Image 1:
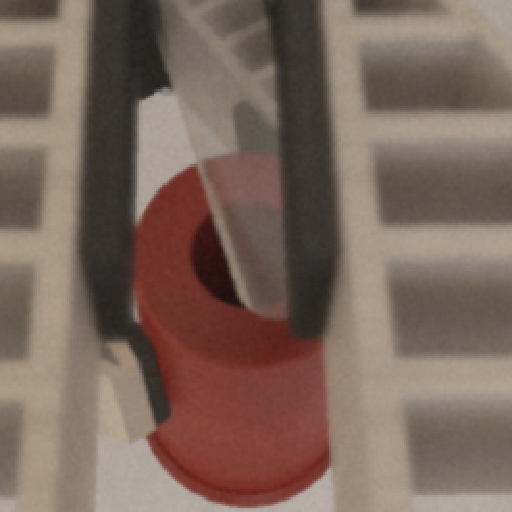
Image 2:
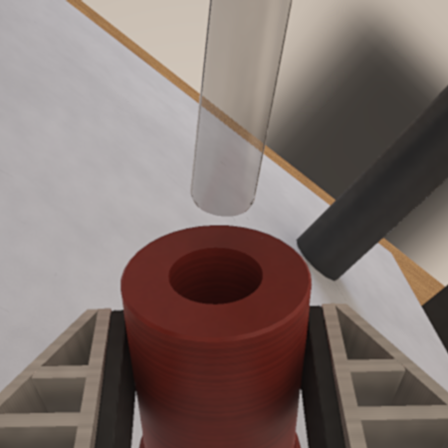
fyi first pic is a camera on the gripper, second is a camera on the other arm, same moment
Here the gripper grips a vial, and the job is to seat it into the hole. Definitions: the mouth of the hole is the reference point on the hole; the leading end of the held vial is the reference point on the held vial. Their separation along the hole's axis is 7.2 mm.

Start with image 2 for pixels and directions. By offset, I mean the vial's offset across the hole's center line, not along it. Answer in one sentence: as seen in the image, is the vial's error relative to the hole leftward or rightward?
Its error is rightward.

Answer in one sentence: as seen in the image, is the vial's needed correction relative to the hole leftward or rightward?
Its needed correction is leftward.

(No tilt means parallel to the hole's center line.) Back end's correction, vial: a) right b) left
b

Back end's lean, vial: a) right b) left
a

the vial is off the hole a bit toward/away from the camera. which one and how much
away, 7.3 mm

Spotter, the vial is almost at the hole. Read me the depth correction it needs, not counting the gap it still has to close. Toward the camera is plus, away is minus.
+7.3 mm

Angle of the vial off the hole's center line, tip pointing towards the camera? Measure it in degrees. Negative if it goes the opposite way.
-3

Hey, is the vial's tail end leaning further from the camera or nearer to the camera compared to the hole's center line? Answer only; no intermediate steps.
Nearer

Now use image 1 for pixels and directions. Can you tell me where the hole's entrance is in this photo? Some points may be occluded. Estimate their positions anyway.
(248, 252)

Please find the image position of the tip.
(279, 280)

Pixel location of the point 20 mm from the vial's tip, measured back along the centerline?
(255, 186)

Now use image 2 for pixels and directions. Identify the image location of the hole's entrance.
(215, 274)

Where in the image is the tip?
(221, 199)

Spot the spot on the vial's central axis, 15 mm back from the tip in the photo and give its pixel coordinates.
(237, 93)

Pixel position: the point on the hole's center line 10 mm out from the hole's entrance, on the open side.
(214, 209)

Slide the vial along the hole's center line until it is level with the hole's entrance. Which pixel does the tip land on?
(222, 243)

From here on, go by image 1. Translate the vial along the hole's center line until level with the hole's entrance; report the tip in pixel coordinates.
(277, 311)
